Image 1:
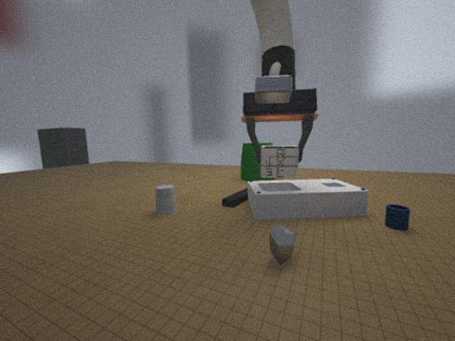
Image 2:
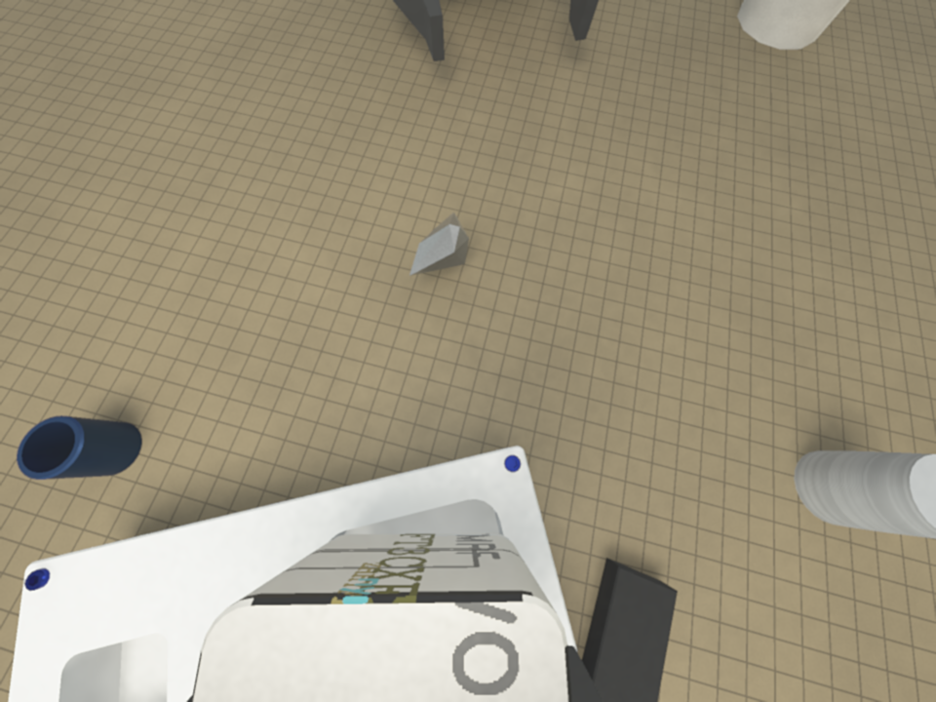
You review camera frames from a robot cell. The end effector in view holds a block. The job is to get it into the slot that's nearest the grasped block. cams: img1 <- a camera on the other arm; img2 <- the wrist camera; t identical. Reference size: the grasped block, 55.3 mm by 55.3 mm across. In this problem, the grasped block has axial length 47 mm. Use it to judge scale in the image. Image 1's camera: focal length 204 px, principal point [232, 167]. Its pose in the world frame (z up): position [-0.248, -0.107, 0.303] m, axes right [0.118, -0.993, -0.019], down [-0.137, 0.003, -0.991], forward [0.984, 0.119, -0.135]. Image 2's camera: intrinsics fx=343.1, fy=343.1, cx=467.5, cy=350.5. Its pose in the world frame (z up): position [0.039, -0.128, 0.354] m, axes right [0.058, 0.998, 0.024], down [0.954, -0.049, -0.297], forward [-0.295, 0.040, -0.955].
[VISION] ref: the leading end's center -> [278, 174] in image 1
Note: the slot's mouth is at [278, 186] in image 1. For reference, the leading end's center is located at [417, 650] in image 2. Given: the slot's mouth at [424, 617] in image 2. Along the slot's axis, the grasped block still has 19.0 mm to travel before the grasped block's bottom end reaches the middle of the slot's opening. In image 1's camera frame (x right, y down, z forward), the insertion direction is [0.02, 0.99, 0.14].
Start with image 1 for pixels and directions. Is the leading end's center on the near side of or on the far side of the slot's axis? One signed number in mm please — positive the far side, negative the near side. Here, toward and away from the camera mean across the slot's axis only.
0
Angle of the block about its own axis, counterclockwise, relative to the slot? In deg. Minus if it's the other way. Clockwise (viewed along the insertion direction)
-13
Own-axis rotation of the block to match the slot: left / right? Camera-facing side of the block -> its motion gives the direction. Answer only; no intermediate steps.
right
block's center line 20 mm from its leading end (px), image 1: [278, 162]
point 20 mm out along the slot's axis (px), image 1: [278, 174]
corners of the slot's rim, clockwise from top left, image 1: [256, 183], [290, 182], [303, 190], [263, 191]
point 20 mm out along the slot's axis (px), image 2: [416, 651]
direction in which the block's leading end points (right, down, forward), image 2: [-0.02, 0.30, 0.95]
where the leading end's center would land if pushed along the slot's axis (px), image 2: [424, 617]
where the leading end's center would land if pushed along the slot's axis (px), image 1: [278, 186]
